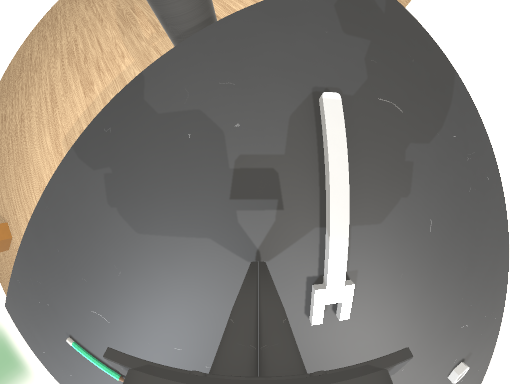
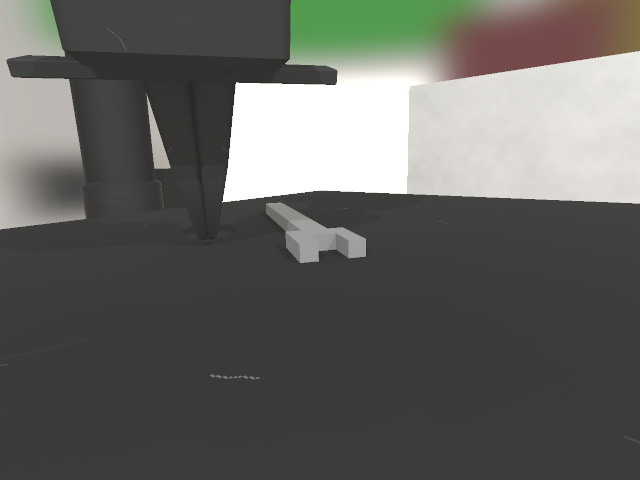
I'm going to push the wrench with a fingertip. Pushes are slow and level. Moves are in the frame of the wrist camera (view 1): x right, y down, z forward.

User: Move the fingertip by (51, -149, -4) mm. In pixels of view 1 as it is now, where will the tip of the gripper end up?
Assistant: (327, 48)

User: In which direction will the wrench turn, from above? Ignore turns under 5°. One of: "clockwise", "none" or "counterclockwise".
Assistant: none

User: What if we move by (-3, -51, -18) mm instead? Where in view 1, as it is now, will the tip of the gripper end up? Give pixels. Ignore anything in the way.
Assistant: (253, 180)

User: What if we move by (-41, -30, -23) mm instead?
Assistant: (177, 220)

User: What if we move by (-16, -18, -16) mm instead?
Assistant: (228, 243)
